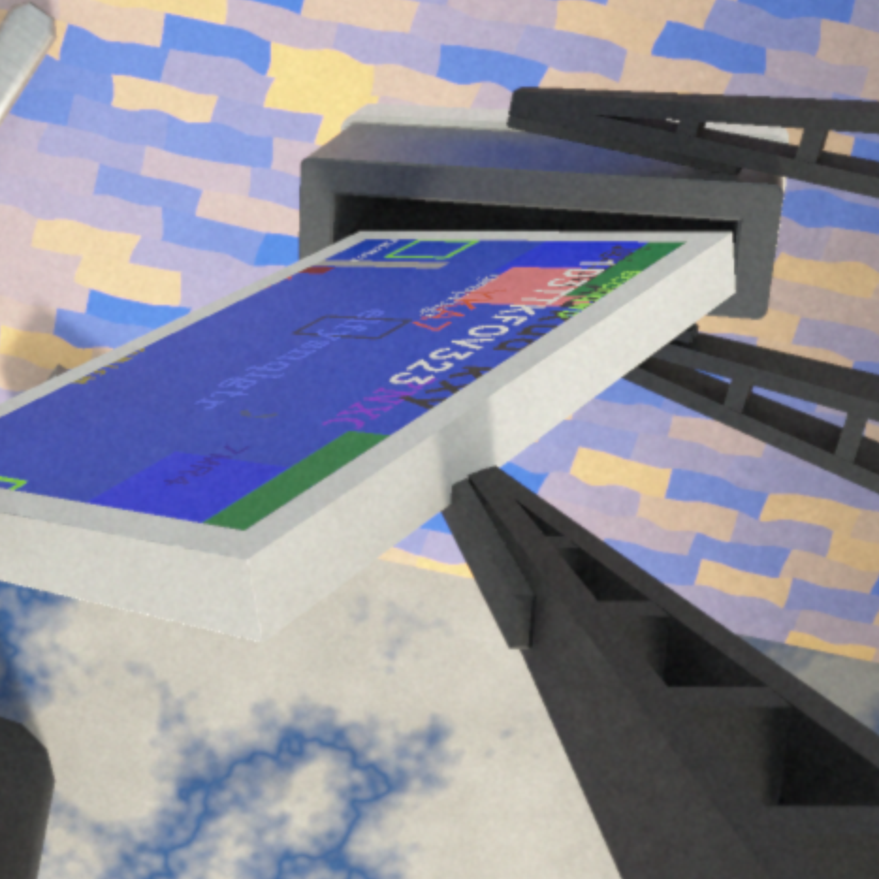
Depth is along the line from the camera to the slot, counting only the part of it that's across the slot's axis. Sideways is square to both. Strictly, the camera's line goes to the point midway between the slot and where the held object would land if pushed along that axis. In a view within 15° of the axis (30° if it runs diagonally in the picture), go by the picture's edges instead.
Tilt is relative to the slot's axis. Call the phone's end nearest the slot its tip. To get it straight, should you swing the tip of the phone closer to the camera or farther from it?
farther

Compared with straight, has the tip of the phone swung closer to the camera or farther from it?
closer

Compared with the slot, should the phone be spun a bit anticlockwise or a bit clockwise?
clockwise

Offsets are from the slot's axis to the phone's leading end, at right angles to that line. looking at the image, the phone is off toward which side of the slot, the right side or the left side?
the right side

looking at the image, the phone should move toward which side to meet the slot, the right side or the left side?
the left side

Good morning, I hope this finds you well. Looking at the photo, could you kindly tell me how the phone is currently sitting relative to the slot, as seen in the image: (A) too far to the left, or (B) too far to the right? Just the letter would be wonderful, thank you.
B

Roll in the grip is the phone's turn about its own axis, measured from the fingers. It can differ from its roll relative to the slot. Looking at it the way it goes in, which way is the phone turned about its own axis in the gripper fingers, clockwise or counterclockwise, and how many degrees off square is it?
13.8° counterclockwise

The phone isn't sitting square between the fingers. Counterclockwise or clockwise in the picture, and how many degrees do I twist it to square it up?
Clockwise, 13.8°

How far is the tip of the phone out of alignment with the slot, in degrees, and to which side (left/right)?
17.2 degrees, right

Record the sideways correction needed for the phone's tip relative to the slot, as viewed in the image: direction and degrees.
Left, 17.2°

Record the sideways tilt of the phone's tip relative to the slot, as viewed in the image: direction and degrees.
Right, 17.2°
